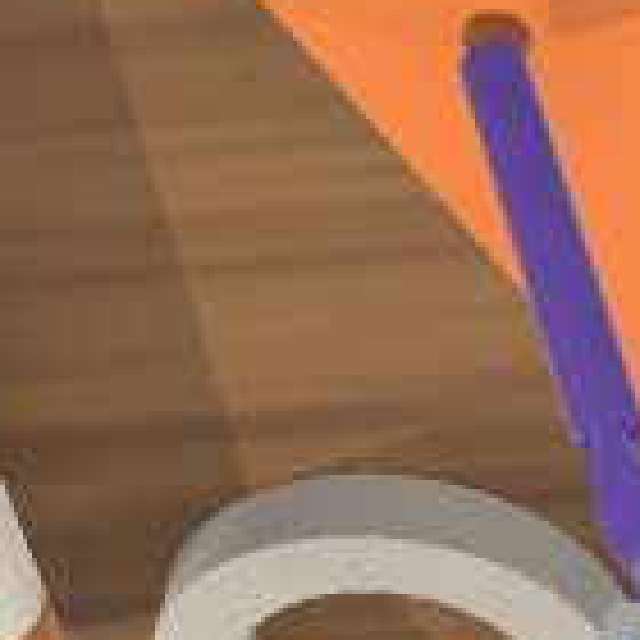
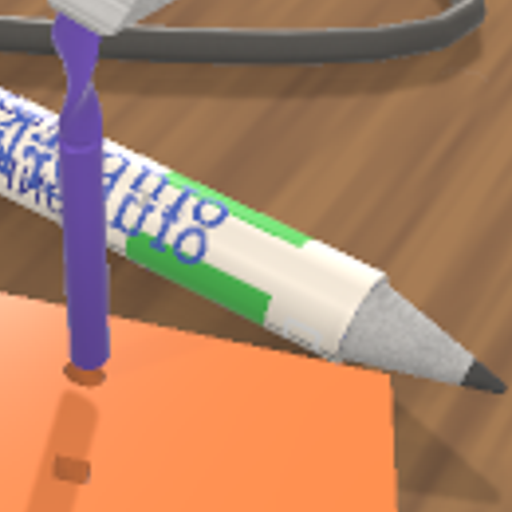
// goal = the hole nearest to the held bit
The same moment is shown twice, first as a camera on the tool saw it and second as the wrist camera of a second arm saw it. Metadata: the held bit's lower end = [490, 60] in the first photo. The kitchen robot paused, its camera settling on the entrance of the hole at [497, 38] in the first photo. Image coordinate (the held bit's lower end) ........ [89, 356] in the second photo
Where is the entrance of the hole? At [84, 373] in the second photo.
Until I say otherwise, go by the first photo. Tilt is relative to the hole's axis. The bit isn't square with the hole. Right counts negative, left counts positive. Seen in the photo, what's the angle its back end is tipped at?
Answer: -20°
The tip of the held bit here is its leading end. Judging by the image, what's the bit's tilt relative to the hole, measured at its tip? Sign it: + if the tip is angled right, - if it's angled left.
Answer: -20°
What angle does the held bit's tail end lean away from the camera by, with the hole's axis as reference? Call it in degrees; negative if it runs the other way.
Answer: 0
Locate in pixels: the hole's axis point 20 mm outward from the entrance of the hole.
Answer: [441, 335]
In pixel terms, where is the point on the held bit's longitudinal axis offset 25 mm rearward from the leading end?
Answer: [617, 458]
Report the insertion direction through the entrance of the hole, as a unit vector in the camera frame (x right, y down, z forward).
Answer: [0.03, -0.73, 0.69]
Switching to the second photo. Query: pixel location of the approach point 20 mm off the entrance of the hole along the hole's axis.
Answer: [146, 159]
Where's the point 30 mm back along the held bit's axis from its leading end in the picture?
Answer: [76, 68]
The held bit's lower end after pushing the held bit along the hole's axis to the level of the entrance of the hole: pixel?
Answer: [85, 372]
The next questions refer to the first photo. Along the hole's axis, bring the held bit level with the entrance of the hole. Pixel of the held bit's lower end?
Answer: [494, 38]
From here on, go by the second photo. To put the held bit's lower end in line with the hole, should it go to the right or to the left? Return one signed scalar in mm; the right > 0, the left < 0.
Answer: -0.1
